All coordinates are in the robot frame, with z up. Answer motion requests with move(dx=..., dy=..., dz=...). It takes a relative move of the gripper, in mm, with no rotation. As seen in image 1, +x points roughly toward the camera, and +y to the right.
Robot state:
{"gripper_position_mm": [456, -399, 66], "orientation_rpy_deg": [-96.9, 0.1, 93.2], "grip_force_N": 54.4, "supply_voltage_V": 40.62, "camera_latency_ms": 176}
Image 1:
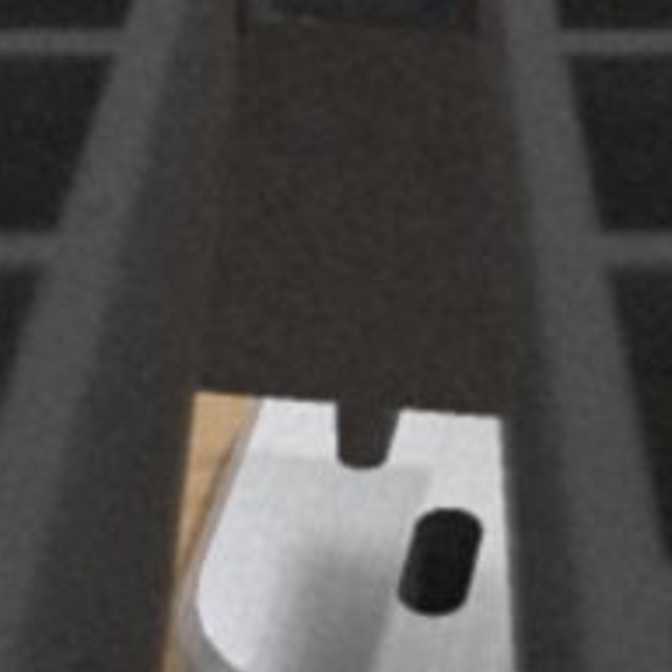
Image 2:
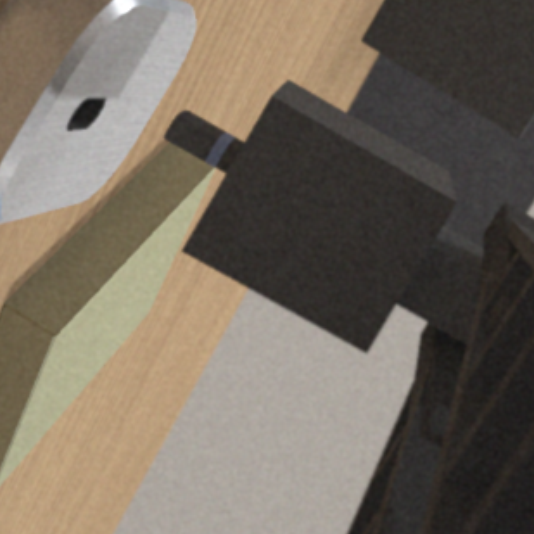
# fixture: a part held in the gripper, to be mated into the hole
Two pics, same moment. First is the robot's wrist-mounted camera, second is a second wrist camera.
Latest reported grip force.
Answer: 54.4 N
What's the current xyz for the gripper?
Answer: [456, -399, 66]
